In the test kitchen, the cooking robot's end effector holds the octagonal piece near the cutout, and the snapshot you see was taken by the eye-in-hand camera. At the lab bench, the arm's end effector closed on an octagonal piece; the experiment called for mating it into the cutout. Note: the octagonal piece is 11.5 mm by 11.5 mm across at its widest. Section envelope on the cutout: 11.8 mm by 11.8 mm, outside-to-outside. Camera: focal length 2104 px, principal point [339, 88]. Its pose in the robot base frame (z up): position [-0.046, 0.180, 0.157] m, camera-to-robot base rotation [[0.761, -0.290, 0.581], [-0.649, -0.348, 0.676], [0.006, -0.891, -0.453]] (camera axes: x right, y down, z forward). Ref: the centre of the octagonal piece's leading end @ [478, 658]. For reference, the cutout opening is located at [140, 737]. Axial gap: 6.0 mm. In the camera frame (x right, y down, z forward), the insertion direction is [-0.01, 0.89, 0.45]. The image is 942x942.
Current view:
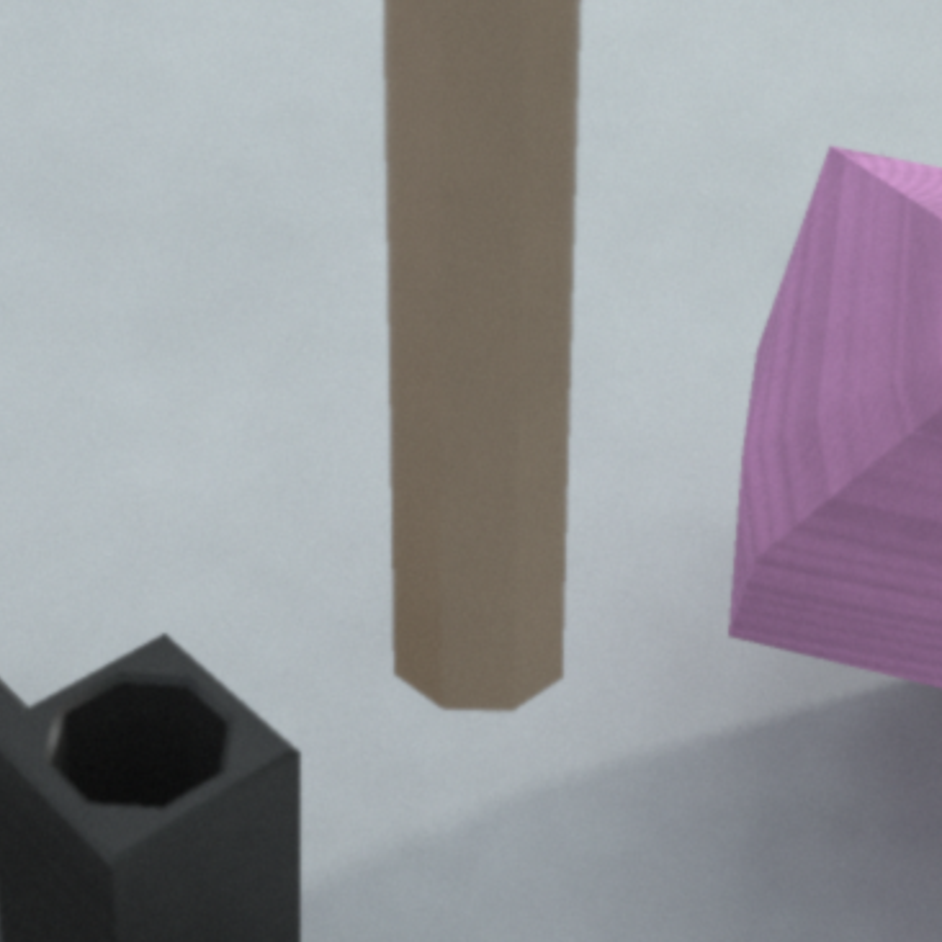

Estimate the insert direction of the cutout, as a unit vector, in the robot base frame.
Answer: [0.00, 0.00, -1.00]
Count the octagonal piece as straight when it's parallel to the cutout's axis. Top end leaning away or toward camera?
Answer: away
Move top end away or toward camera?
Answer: toward
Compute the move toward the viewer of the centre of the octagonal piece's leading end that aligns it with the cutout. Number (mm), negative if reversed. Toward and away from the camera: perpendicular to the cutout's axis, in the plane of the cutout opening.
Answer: 1
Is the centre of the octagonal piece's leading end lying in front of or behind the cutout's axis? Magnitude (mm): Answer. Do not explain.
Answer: behind, 1 mm
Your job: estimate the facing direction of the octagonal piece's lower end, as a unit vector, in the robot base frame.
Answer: [0.00, -0.05, -1.00]
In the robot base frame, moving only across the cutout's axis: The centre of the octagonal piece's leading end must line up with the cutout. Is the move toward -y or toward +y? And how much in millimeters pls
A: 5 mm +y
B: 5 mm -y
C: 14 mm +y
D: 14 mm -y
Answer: C
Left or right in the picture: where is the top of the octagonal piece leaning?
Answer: Left
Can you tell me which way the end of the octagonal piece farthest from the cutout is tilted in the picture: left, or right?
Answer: Left
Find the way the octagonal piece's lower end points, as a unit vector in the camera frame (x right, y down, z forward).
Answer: [0.02, 0.91, 0.42]
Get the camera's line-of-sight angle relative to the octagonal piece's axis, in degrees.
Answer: 50.2 degrees
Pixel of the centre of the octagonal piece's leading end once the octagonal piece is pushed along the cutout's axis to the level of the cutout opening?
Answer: [475, 723]
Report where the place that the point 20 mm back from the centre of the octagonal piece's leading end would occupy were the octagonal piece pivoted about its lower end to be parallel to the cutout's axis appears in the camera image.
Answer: [489, 421]
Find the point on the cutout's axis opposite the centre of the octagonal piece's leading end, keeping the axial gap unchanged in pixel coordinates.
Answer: [137, 672]
